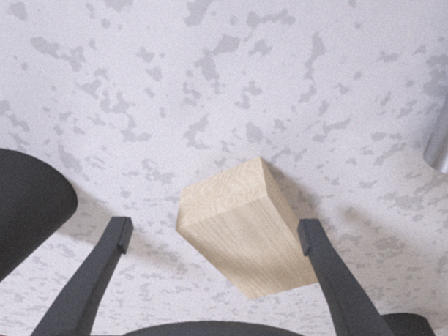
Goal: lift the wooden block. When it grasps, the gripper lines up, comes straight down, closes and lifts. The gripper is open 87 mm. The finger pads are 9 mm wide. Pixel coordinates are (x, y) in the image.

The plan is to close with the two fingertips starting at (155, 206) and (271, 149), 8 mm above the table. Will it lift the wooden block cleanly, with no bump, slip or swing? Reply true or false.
false
